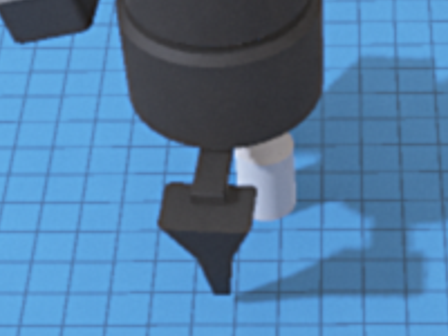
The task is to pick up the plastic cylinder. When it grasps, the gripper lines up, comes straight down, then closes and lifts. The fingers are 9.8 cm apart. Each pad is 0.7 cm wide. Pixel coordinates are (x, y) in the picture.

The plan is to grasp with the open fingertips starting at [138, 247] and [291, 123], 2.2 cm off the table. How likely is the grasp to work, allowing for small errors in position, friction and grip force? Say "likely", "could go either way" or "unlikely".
could go either way
